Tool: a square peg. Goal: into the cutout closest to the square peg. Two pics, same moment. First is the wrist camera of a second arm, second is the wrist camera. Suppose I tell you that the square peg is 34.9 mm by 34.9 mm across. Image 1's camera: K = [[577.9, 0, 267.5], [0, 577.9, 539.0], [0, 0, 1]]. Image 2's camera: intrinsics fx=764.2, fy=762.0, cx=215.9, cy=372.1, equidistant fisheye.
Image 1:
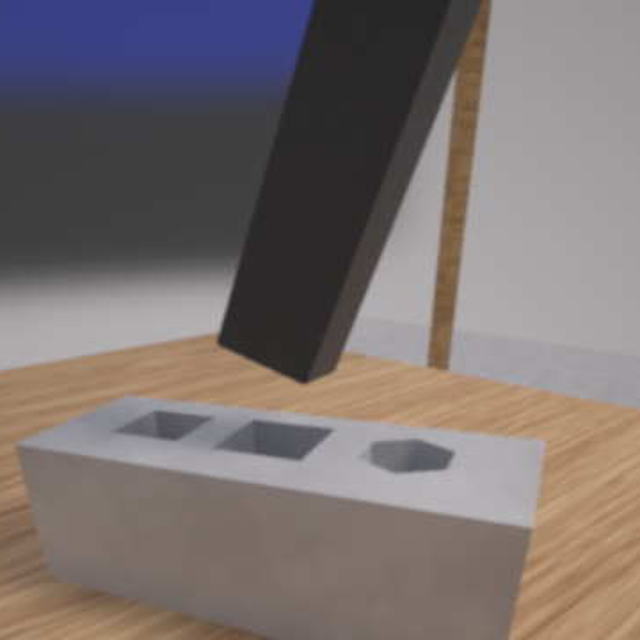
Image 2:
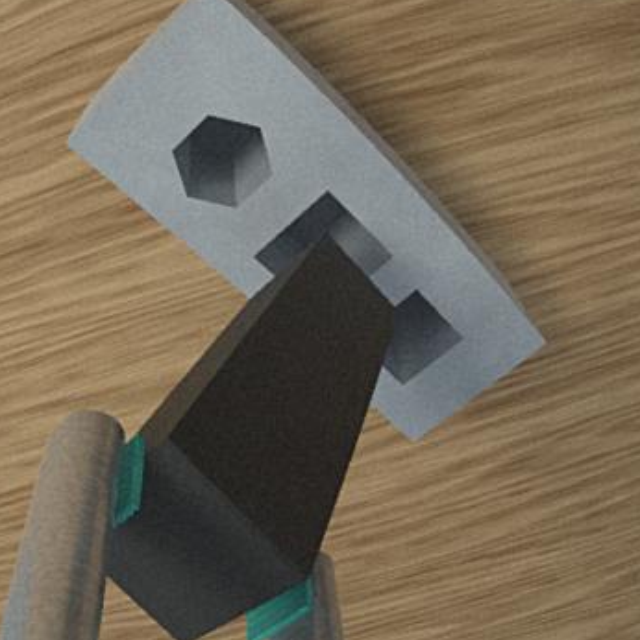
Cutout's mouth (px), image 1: (275, 438)
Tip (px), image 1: (278, 360)
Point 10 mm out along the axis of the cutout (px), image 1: (274, 412)
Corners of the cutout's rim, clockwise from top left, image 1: (210, 448), (253, 419), (335, 428), (300, 461)
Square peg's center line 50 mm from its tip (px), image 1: (330, 209)
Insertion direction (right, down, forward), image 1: [0.03, 0.87, 0.49]
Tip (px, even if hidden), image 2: (324, 303)
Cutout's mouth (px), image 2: (324, 256)
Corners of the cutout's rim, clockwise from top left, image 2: (252, 256), (327, 190), (393, 256), (320, 317)
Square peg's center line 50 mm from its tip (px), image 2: (286, 367)
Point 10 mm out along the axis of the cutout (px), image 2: (327, 269)
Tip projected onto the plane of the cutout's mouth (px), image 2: (314, 264)
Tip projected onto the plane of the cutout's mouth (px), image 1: (280, 434)
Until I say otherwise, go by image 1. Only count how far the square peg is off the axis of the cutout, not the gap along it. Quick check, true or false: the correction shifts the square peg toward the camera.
True
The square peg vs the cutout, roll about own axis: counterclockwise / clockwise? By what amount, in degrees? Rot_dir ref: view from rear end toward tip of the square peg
Counterclockwise, 2°
